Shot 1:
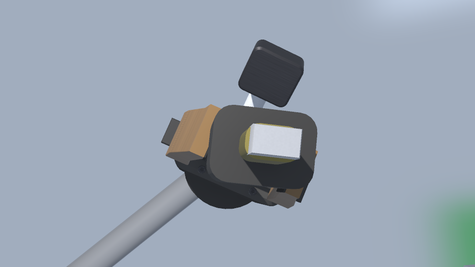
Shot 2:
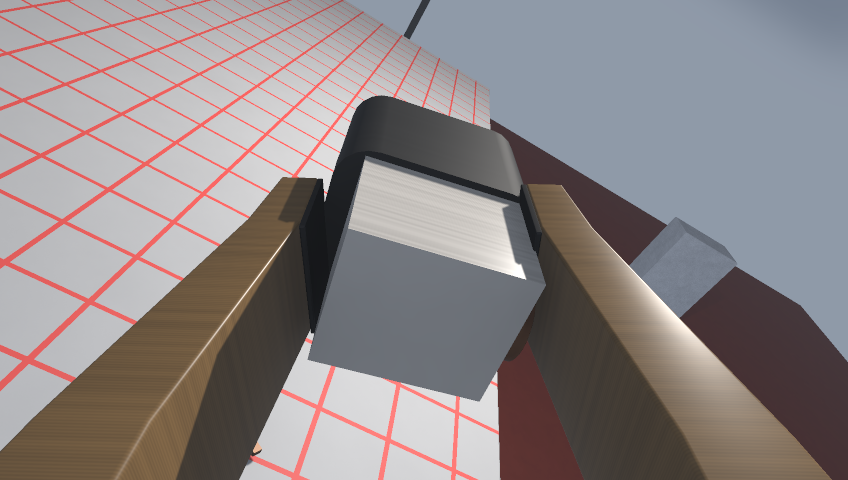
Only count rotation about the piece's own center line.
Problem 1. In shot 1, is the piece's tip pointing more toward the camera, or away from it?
toward
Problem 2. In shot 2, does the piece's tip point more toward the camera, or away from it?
away
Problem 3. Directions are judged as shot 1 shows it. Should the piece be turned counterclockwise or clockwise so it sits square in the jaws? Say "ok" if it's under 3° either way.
clockwise
